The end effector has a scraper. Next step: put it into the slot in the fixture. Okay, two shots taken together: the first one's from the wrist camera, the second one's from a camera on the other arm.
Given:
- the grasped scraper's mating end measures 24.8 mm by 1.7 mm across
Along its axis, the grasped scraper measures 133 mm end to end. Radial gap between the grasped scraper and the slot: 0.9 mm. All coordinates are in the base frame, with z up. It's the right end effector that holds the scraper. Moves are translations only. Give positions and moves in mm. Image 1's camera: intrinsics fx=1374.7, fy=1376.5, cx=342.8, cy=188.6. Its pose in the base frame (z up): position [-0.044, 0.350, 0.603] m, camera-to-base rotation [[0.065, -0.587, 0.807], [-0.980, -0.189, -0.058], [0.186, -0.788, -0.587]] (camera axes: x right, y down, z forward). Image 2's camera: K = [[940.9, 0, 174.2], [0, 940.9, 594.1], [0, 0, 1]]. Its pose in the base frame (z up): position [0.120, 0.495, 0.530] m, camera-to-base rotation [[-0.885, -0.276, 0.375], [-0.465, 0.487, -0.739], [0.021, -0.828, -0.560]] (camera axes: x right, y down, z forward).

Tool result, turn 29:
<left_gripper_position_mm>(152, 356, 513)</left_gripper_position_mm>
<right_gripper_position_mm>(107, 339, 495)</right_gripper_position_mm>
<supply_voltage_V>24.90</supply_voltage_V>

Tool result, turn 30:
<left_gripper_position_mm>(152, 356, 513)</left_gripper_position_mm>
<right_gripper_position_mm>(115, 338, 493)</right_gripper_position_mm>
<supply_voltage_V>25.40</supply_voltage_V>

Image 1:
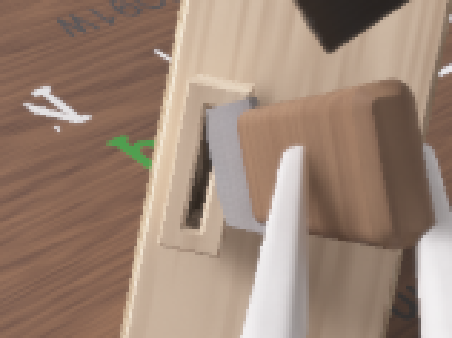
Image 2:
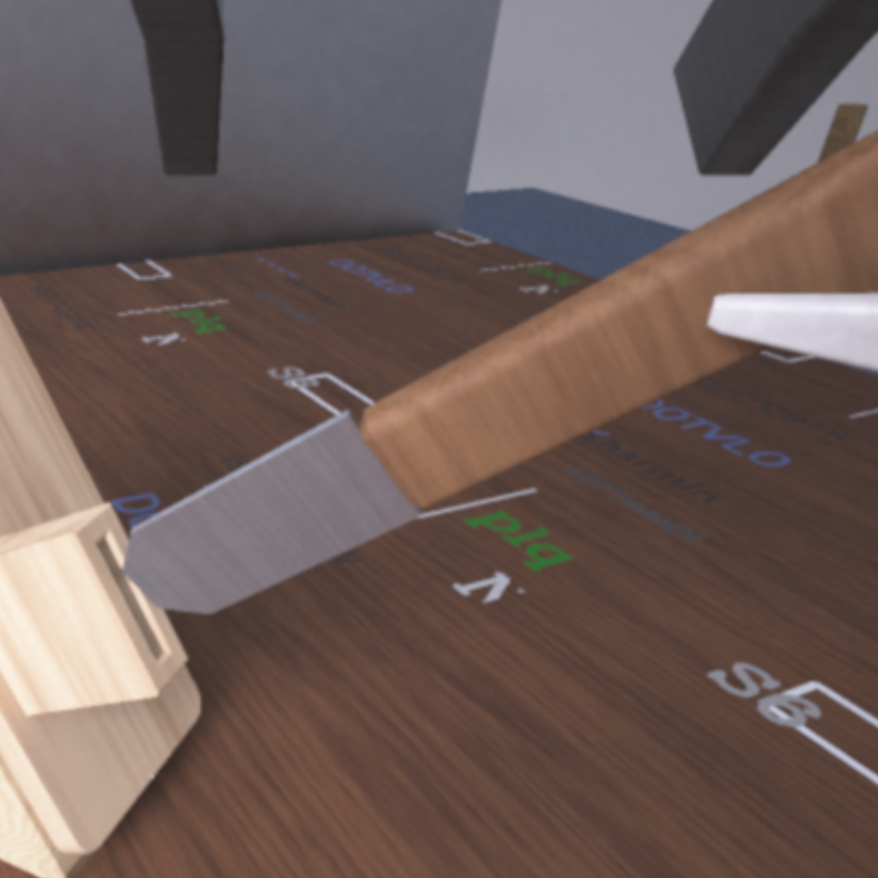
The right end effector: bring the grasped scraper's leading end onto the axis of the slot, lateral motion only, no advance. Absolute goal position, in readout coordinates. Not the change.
(114, 340, 492)

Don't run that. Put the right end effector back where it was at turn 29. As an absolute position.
(107, 339, 495)
